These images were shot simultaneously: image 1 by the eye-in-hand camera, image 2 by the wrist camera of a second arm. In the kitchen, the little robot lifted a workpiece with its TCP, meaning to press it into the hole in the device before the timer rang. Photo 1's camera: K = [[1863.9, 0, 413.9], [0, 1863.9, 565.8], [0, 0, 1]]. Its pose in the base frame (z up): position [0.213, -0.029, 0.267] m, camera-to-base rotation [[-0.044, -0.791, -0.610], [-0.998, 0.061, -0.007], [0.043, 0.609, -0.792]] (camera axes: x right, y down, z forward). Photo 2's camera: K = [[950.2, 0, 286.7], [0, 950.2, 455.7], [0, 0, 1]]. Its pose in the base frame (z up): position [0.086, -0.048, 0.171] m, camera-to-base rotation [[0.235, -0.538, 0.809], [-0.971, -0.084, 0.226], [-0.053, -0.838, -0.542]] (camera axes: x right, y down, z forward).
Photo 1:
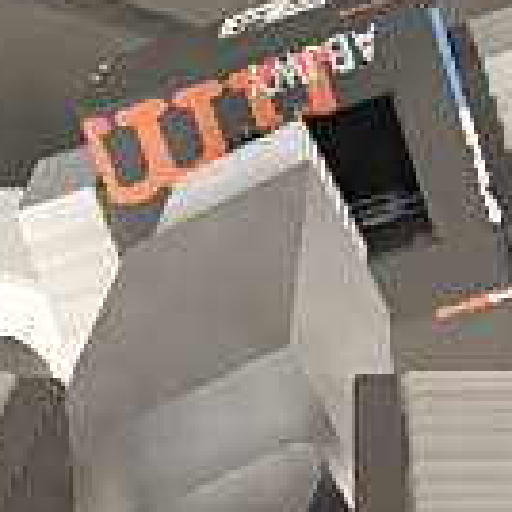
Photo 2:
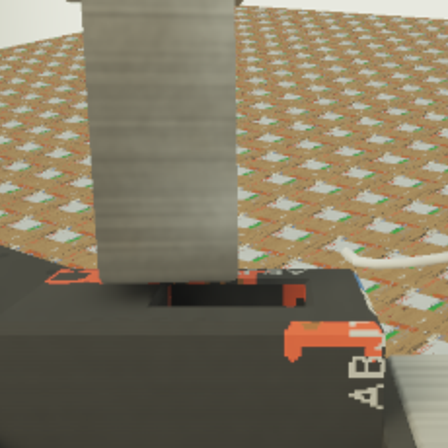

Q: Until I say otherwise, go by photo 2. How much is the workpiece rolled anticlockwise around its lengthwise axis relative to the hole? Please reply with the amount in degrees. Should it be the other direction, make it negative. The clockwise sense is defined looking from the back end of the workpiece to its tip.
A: 9
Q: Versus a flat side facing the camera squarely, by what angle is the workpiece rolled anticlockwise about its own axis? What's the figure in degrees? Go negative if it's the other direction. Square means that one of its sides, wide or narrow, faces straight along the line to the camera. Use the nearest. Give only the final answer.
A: 2
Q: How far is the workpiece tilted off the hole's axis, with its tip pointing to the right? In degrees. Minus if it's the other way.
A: 0
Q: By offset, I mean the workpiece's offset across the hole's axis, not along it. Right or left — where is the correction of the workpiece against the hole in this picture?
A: Right
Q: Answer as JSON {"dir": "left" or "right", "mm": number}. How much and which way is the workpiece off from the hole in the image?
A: {"dir": "left", "mm": 5.1}
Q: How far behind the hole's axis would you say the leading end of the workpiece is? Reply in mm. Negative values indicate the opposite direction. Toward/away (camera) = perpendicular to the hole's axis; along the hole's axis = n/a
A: 0.9
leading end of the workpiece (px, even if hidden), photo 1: (271, 209)
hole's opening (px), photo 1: (341, 189)
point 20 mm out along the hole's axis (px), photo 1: (340, 262)
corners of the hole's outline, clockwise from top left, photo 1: (244, 140), (390, 92), (436, 237), (294, 282)
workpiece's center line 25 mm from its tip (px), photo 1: (254, 304)
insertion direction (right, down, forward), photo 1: [-0.03, -0.41, 0.91]
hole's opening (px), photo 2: (234, 291)
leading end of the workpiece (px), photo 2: (166, 272)
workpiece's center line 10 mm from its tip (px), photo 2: (161, 135)
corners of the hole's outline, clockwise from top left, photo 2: (170, 279), (304, 279), (308, 305), (153, 305)
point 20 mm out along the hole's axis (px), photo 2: (229, 5)
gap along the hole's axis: 1.4 mm
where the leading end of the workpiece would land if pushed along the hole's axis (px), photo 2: (167, 290)
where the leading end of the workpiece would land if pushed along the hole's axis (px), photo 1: (272, 205)
